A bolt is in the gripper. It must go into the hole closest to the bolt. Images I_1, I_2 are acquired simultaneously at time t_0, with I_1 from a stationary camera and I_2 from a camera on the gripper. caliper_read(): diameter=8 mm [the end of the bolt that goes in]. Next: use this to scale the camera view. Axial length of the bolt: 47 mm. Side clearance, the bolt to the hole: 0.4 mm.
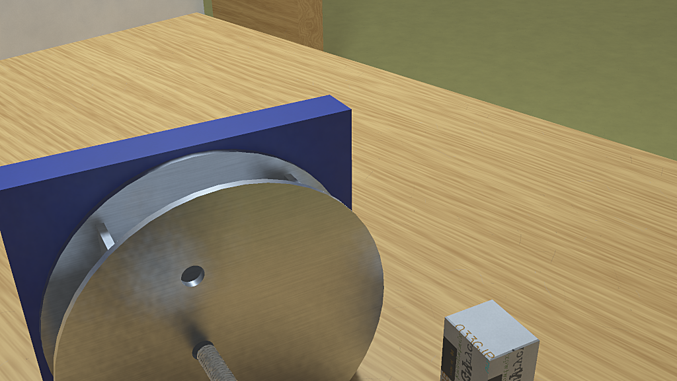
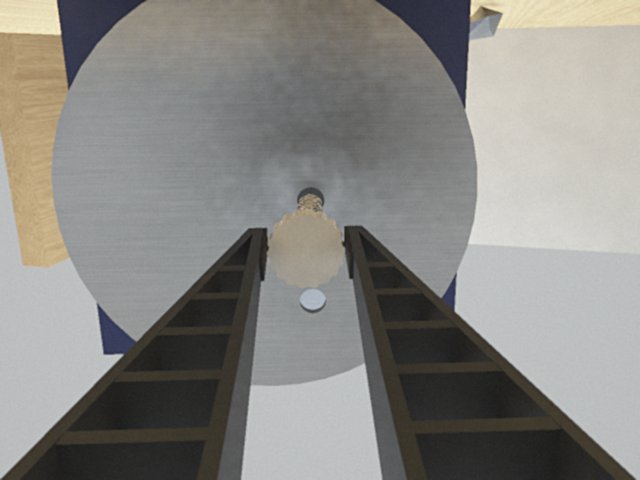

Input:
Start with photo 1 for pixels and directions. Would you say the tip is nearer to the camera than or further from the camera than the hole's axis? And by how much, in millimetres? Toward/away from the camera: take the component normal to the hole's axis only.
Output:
1 mm nearer
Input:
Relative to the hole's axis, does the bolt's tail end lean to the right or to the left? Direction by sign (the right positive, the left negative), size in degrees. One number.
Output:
2
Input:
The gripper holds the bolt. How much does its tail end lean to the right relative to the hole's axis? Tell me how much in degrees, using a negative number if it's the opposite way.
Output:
2
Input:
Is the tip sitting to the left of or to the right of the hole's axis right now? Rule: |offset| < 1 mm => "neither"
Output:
neither
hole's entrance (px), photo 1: (203, 350)
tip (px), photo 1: (206, 353)
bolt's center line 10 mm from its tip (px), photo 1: (216, 368)
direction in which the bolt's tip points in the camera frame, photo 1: [-0.51, -0.41, 0.76]
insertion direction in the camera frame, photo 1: [-0.49, -0.42, 0.77]
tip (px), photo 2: (310, 205)
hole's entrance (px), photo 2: (310, 200)
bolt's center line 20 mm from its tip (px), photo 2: (308, 222)
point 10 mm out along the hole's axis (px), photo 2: (310, 208)
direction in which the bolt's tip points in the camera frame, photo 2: [0.01, -0.29, 0.96]
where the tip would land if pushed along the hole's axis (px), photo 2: (310, 203)
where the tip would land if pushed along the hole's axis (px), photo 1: (203, 348)
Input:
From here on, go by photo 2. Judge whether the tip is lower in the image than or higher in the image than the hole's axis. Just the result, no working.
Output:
lower
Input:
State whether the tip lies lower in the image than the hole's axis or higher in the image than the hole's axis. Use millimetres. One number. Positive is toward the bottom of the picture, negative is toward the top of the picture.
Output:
1
